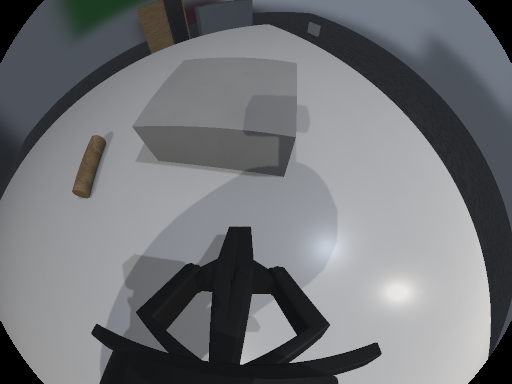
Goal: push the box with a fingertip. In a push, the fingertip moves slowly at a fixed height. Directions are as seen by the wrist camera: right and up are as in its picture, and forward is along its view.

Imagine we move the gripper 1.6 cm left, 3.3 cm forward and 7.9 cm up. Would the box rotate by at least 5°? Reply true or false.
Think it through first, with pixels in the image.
The push goes from (240, 233) to (226, 134).
In the image, it goes mostly up.
The center of mass is at (225, 105).
The push's line passes through the center of mass.
Pushing up, through the center of mass, slides it with almost no turn.
Answer: false
